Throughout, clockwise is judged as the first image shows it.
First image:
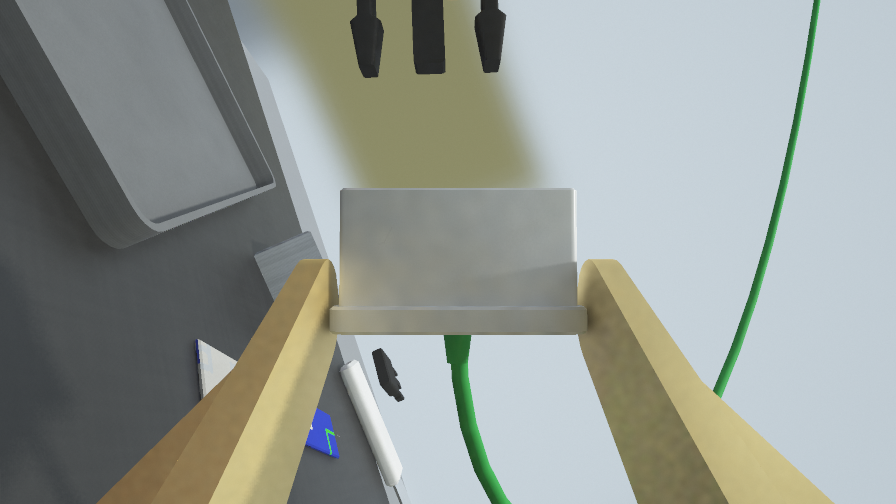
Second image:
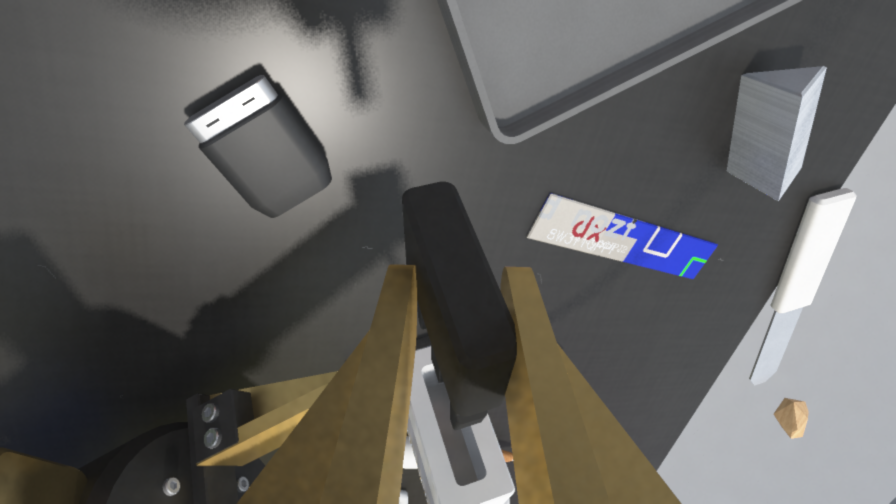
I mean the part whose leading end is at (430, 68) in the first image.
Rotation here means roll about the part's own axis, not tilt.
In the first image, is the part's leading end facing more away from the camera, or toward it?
Toward
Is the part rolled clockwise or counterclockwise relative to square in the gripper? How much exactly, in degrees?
19° clockwise
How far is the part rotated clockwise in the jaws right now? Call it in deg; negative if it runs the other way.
19
